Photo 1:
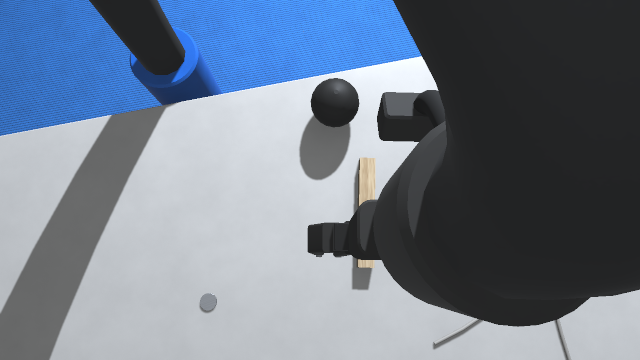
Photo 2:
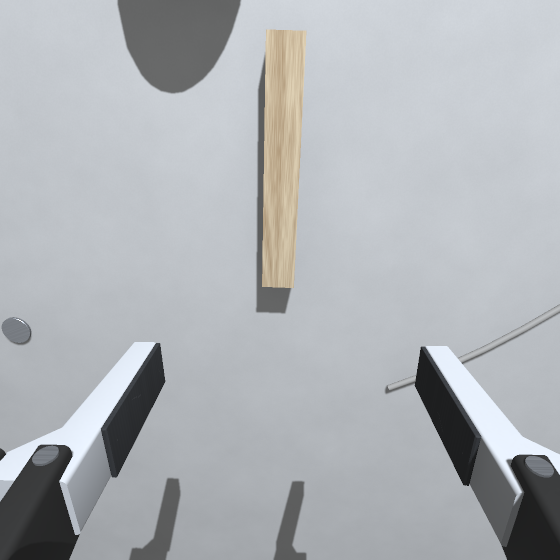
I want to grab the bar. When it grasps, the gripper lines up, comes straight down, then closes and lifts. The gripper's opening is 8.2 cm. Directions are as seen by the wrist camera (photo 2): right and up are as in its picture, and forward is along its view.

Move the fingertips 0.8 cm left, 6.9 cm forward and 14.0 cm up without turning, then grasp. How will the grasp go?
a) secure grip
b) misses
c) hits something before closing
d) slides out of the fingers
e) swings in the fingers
a

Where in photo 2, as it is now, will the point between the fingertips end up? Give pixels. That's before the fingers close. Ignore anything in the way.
(270, 56)

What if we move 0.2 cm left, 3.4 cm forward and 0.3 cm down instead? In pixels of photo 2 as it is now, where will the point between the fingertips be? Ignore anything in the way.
(283, 351)

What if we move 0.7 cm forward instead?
(288, 359)

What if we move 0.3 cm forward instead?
(288, 362)

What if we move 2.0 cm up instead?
(289, 303)
